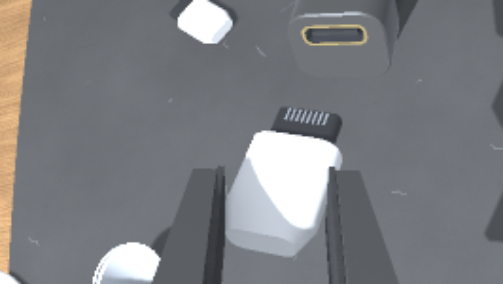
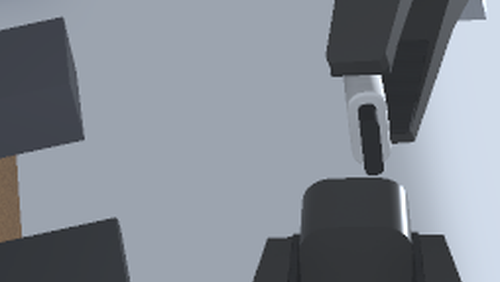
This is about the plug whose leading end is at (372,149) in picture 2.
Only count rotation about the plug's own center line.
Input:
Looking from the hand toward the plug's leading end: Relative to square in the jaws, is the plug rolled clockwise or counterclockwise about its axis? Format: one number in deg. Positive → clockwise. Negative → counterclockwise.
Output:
-11.3
